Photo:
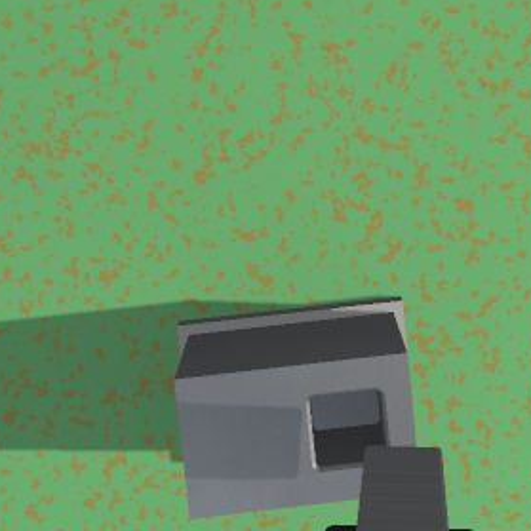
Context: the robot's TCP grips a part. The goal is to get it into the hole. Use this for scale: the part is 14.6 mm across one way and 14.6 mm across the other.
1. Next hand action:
Swing the part's back end 6 deg to the right and 3 deg away from the viewer, pivoting on its tip. Turn it 6 deg anticlockwise, as seen from its back end. Shift the part 8.5 mm to the left and 5.2 mm toward the viewer. Then guide it straight in.
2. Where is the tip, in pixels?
[403, 484]
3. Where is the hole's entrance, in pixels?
[348, 429]
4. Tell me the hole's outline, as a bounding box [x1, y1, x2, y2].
[308, 390, 388, 469]
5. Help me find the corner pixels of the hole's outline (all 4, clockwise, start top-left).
[308, 398], [381, 390], [388, 460], [316, 469]
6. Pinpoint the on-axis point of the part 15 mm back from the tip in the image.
[402, 519]
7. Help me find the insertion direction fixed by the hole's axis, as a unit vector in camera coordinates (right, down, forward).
[-0.05, -0.06, 1.00]
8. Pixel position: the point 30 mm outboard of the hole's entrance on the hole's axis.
[358, 496]
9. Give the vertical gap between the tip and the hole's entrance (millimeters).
17.6 mm
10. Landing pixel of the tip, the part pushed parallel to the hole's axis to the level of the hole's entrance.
[393, 445]
